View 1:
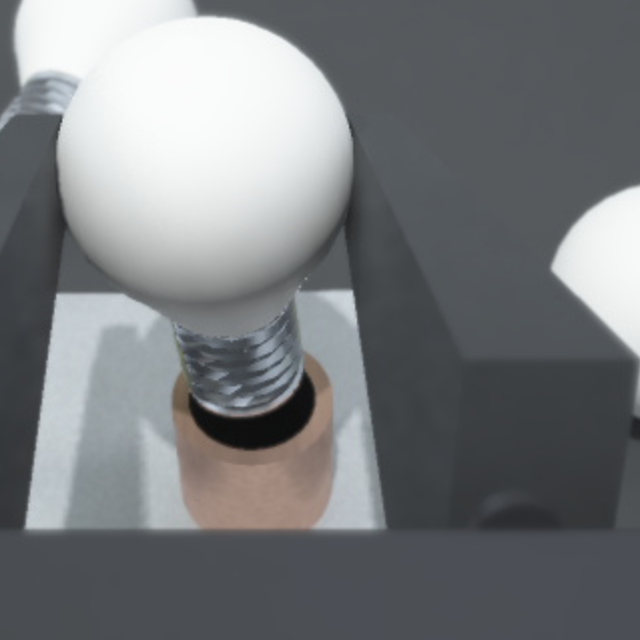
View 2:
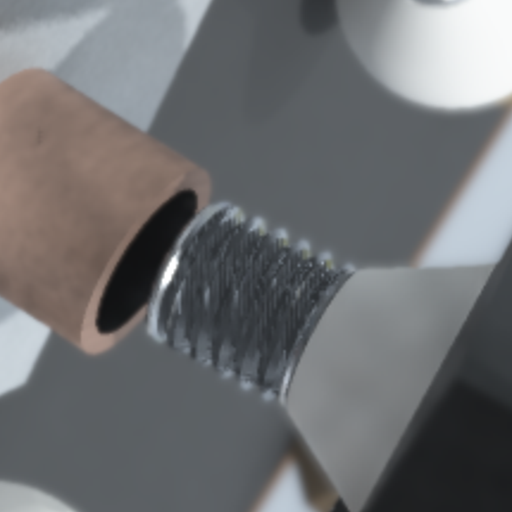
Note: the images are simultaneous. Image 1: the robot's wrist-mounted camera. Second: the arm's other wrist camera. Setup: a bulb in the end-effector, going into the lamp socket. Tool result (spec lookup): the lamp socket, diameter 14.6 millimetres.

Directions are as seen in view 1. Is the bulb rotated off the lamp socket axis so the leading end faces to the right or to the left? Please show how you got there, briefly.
Leading end at x=244, y=370
30 mm back along its center line: x=206, y=178
If it were straight, that would be at x=234, y=175
The difference has a component of 27.4 px to the left
At about 10.08 px/mm, that's 27.4 / 10.08 = 2.7 mm
Its back end leans asin(2.7 / 30) = 5° that way, so its leading end points to the right
Final answer: right
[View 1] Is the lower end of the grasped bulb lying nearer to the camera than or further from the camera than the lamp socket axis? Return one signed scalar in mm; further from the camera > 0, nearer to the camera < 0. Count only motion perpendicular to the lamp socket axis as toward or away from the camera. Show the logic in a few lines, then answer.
View 1: leading end at x=244, y=370, lamp socket at x=252, y=397
View 2: leading end at x=186, y=268, lamp socket at x=147, y=262
Let g be the gap along the axis, d the offset away from view 1's camera, and s the offset to the right in view 1
s ≈ -0.7 mm
In view 1 it looks 3.1 mm out along the axis: 0.62 g + 0.78 d = 3.1
In view 2 it looks 3.0 mm out along the axis: 0.96 g + 0.26 d + 0.12 s = 3.0
Solving: g = 2.7 mm, d = 1.8 mm
Final answer: 1.8
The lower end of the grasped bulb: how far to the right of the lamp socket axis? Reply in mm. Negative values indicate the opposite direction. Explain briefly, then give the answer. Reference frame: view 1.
Leading end at x=244, y=370, lamp socket at x=252, y=397
Gap along the axis ≈ 2.7 mm
Pushed straight in, it lands at x=245, y=385
Its miss has a component of 5.8 px to the left
Scale that way ≈ 8.71 px/mm
Offset = 5.8 / 8.71 = 0.7 mm
Final answer: -0.7
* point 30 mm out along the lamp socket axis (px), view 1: x=242, y=207
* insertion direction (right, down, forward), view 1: [0.06, 0.74, 0.67]
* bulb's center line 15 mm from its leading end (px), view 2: x=338, y=347
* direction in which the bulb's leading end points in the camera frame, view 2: [-0.88, -0.46, 0.10]
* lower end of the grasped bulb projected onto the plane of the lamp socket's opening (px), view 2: x=160, y=251
